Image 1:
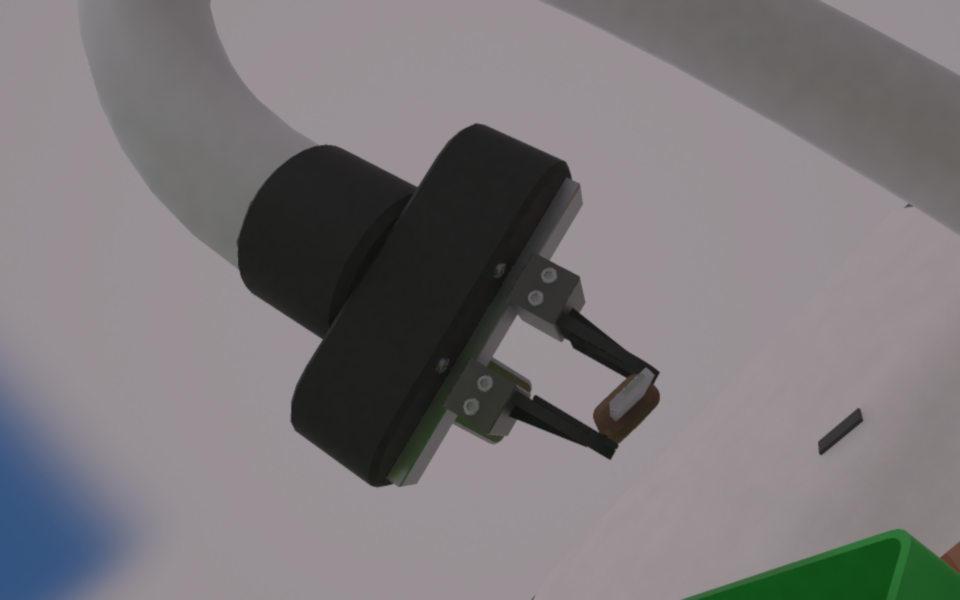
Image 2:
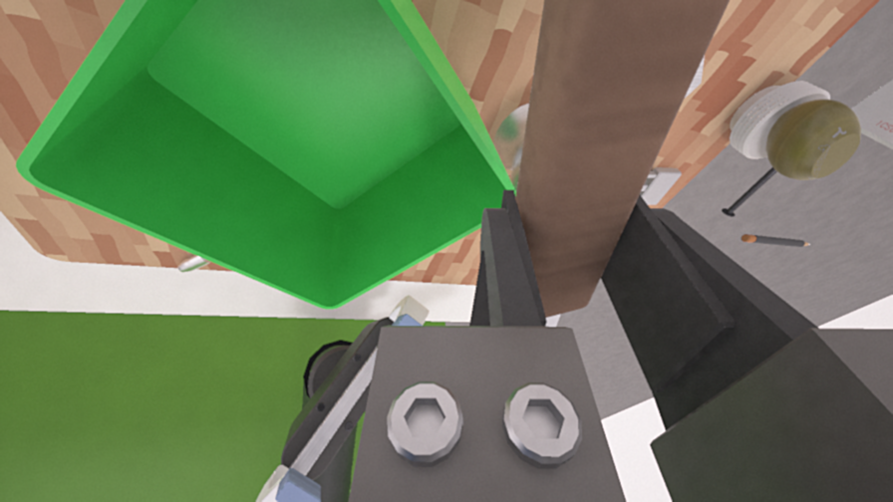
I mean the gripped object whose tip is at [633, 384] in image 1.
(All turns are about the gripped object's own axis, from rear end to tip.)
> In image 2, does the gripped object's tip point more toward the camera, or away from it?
away
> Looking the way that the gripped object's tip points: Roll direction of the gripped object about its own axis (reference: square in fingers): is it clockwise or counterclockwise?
counterclockwise
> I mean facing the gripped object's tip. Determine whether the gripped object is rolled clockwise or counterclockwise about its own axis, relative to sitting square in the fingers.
clockwise
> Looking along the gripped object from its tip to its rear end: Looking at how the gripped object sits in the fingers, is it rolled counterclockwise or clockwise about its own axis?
clockwise
